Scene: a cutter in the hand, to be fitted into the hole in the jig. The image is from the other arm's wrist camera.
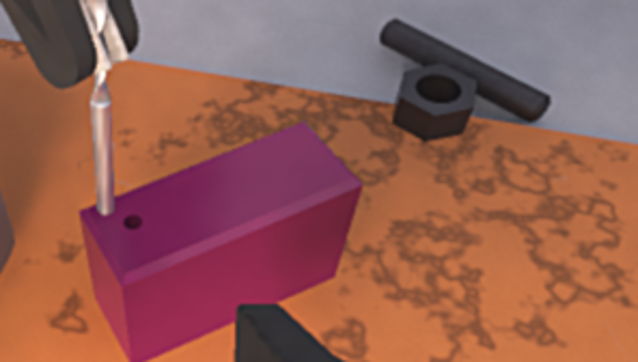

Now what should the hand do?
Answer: Swing the cutter's back end 4 degrees to the left and 7 degrees nearer to the camera, pivoting on its leading end. Move the cutter 0.52 cm to the right and 0.39 cm nearer to the camera. Then guide it straight in.

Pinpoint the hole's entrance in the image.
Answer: (133, 222)

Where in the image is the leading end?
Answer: (106, 209)

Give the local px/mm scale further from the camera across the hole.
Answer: 3.8

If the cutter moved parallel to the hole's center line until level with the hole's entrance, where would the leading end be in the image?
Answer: (106, 210)
